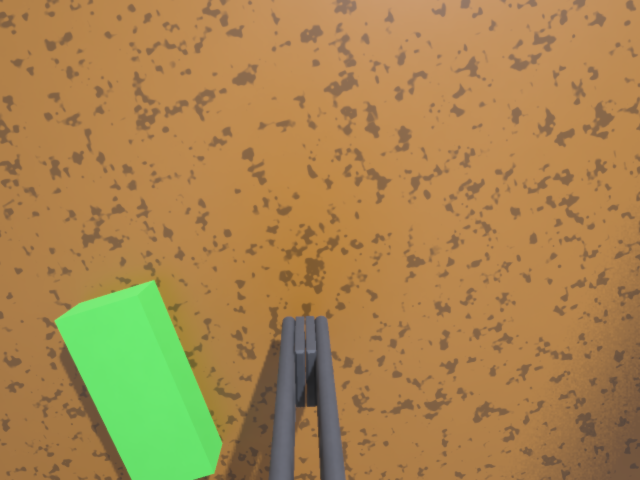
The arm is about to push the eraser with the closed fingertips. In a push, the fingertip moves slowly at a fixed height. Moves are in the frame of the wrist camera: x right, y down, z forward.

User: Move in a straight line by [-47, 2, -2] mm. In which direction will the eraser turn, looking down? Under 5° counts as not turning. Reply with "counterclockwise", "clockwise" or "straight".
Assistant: counterclockwise

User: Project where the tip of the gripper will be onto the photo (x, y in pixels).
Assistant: [122, 351]
